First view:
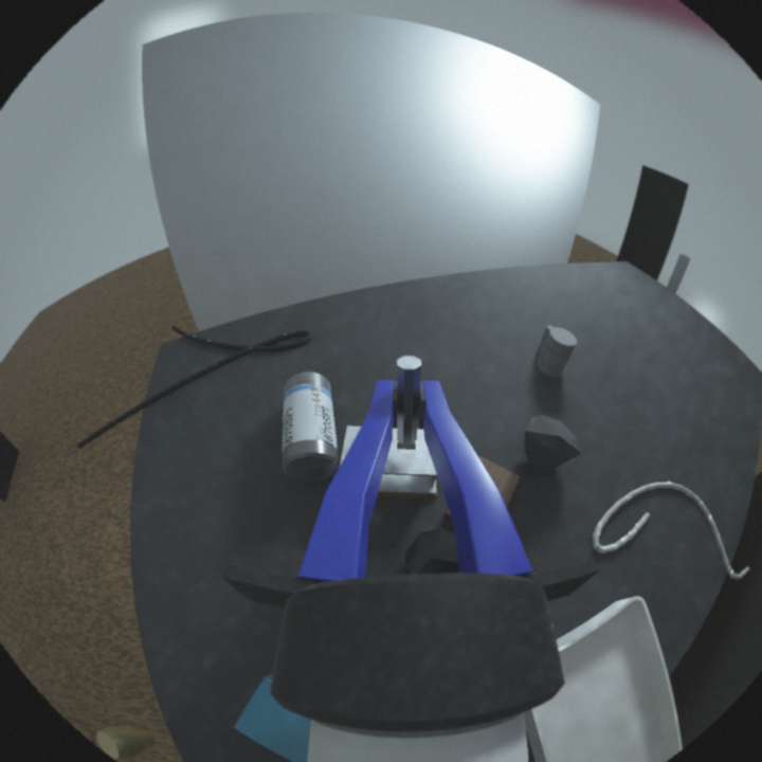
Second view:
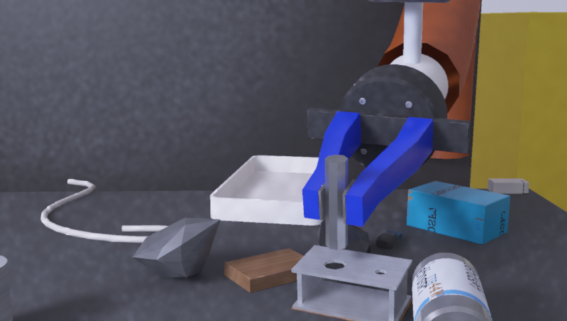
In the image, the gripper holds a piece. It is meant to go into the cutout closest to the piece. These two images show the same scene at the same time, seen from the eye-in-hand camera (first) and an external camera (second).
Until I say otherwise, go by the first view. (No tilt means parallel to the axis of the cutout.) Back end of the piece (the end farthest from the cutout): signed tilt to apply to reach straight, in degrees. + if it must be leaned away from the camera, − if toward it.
-4°

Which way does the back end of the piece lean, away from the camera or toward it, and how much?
Away from the camera, 4 degrees.

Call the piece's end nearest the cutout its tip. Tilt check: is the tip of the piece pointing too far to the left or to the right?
right

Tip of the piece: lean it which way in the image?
Left

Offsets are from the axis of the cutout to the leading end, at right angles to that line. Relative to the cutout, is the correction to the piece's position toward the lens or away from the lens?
Away from the lens

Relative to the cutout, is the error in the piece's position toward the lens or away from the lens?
Toward the lens

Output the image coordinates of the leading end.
x=406, y=437

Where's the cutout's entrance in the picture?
x=406, y=445

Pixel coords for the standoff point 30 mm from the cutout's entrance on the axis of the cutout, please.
x=409, y=415

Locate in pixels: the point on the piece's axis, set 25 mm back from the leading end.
x=407, y=407

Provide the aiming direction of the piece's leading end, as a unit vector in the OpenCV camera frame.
[0.01, 0.82, 0.57]

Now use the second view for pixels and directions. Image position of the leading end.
x=336, y=244

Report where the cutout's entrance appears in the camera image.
x=334, y=264

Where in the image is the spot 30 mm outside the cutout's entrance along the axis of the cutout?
x=334, y=218

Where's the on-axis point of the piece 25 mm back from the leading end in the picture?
x=336, y=207

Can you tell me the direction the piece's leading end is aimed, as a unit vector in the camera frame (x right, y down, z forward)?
[0.03, 0.93, 0.37]

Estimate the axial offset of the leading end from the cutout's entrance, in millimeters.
12

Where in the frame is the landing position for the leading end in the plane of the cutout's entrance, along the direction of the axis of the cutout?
x=336, y=263

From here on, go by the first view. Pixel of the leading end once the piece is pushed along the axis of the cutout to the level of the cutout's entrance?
x=405, y=448
